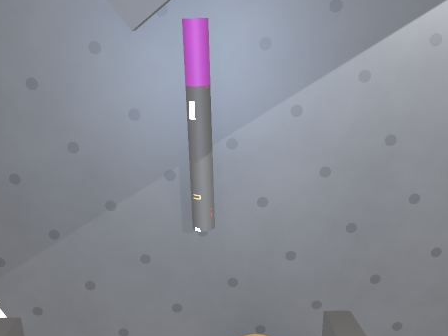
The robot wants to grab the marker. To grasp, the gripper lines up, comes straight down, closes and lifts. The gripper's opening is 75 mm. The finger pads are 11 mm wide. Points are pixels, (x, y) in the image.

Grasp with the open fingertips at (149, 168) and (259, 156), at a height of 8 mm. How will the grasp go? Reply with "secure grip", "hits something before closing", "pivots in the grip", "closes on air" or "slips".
secure grip
